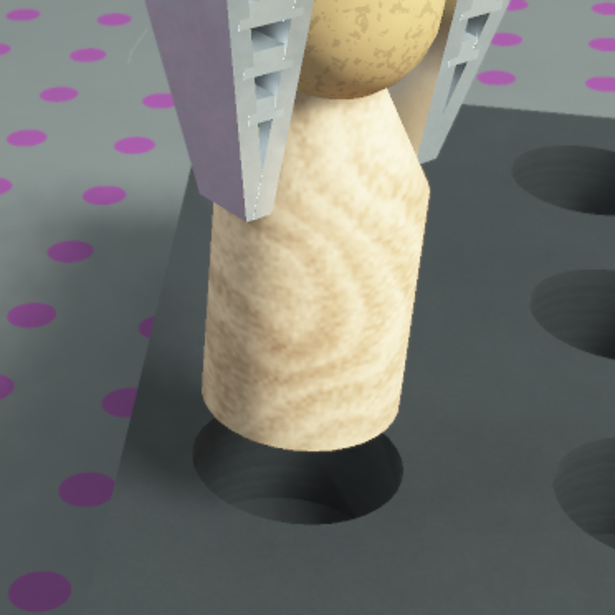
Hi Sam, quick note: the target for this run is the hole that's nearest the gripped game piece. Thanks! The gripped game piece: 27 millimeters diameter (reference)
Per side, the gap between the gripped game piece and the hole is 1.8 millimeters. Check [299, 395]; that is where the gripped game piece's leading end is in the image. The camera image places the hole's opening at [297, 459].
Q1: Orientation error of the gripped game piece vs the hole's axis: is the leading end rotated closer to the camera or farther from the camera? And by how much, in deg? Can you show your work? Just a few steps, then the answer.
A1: If it were straight, the gripped game piece would be seen about 57° from end-on
It's seen about 56° from end-on
Its tail end leans 57 - 56 = 1° closer to the camera, so its leading end points farther from the camera
So: Farther, 1°
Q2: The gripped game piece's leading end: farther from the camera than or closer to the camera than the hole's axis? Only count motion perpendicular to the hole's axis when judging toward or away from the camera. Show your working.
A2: Leading end at [299, 395], hole at [297, 459]
Gap along the axis ≈ 14.9 mm
Pushed straight in, it lands at [290, 482]
Its miss has a component of 24.5 px closer to the camera
Scale that way ≈ 4.09 px/mm
Offset = 24.5 / 4.09 = 6.0 mm
So: Closer
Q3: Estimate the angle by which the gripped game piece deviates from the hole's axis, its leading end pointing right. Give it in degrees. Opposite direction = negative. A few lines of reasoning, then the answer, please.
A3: Leading end at [299, 395]
50 mm back along its center line: [335, 52]
If it were straight, that would be at [338, 51]
The difference has a component of 3.2 px left
At about 8.33 px/mm, that's 3.2 / 8.33 = 0.4 mm
Its tail end leans asin(0.4 / 50) = 0° that way
So: 0
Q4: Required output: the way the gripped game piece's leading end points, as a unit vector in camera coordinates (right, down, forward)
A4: [-0.04, 0.83, 0.56]
